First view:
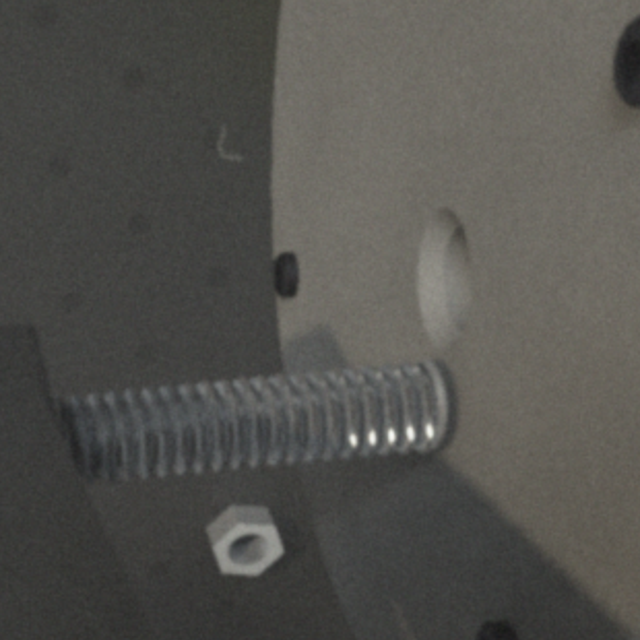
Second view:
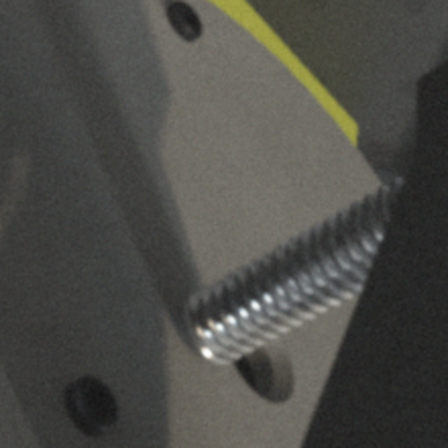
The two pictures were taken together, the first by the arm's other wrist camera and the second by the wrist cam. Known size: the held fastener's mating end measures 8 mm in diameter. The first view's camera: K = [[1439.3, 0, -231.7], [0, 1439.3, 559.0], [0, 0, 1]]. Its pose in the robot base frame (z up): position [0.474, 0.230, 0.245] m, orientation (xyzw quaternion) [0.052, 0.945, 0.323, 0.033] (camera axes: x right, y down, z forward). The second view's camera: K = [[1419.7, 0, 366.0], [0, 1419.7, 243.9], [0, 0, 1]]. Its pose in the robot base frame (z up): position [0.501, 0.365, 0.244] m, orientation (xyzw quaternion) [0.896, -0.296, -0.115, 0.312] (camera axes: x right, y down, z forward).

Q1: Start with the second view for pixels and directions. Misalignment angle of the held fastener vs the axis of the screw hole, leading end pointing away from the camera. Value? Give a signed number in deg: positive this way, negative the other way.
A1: 1

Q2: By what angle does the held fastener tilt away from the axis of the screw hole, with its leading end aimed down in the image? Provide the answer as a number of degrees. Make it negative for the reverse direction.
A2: -1

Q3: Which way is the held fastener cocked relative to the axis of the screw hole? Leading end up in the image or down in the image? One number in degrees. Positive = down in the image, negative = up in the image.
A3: -1

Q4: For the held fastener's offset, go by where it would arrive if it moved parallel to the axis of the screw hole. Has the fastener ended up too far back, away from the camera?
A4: No

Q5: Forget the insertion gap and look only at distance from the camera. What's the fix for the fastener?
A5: Move it away from the camera.

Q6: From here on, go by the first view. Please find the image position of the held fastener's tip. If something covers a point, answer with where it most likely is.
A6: (430, 405)

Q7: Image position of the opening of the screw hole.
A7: (443, 279)

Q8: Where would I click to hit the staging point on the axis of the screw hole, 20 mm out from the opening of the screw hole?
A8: (198, 302)

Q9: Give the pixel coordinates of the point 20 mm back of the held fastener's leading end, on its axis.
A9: (189, 429)

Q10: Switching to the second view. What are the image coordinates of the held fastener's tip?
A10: (208, 330)

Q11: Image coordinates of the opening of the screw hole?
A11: (259, 352)

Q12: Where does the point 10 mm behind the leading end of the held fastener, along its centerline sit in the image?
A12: (286, 286)

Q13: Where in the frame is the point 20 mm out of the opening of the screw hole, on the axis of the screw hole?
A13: (413, 266)

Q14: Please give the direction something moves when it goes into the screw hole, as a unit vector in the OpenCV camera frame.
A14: [-0.80, 0.46, 0.39]

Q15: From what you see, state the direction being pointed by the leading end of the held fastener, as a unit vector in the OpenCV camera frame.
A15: [-0.80, 0.44, 0.41]

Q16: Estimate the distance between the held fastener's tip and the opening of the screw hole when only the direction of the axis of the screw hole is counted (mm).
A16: 1.4

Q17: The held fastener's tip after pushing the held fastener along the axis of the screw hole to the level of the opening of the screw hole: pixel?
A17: (198, 336)

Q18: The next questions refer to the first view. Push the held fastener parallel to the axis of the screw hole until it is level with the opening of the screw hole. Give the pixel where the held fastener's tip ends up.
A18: (447, 403)
